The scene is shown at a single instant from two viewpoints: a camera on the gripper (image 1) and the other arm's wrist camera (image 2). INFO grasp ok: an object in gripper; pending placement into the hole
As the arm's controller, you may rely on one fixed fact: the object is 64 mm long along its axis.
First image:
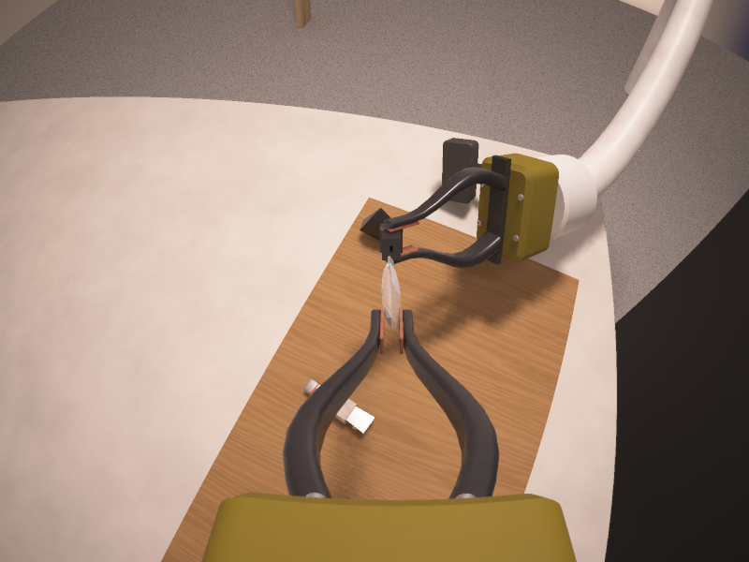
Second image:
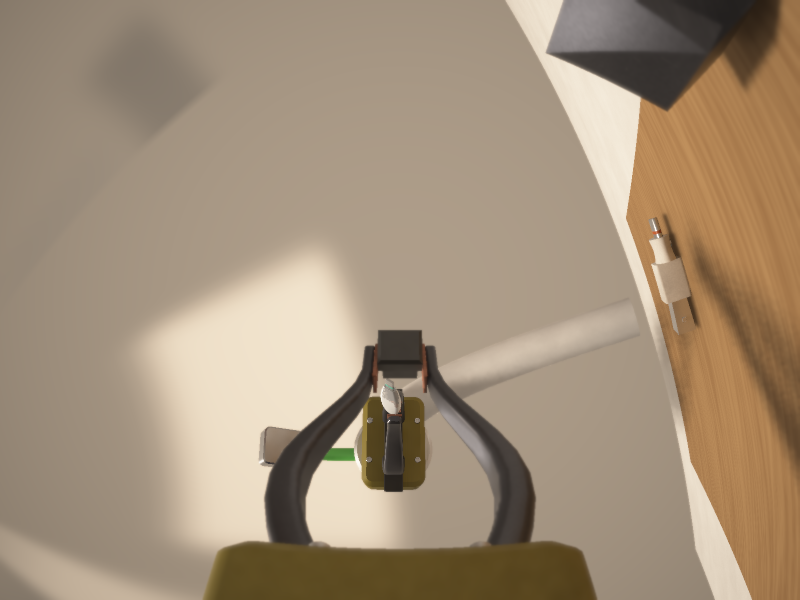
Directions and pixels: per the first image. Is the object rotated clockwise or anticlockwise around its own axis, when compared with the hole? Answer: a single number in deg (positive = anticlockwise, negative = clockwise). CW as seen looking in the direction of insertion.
32
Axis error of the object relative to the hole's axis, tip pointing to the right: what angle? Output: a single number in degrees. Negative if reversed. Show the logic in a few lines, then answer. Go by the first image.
Tip at [390, 258]
50 mm back along its center line: [391, 305]
If it were straight, that would be at [390, 305]
The difference has a component of 0.8 px to the right
At about 2.14 px/mm, that's 0.8 / 2.14 = 0.4 mm
Its tail end leans asin(0.4 / 50) = 0° that way
Final answer: 0
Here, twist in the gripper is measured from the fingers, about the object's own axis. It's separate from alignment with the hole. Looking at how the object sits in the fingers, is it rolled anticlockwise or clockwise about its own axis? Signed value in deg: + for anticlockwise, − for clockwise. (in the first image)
32
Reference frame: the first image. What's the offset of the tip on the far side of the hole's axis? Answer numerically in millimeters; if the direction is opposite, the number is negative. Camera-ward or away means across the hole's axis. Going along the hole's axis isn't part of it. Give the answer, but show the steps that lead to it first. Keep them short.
The first image: tip at [390, 258], hole at [391, 249]
The second image: tip at [389, 380], hole at [399, 365]
Let g be the gap along the axis, d the offset away from the first image's camera, and s the offset to the right in the first image
s ≈ -0.4 mm
In the first image it looks 5.1 mm out along the axis: 0.42 g + 0.91 d = 5.1
In the second image it looks -5.2 mm across the axis (right is positive): 1.0 d = -5.2
Solving: g = 23.4 mm, d = -5.2 mm
Final answer: -5.2
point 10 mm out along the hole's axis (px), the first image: [391, 256]
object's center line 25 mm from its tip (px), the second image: [390, 394]
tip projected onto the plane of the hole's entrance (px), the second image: [388, 364]
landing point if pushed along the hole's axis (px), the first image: [390, 242]
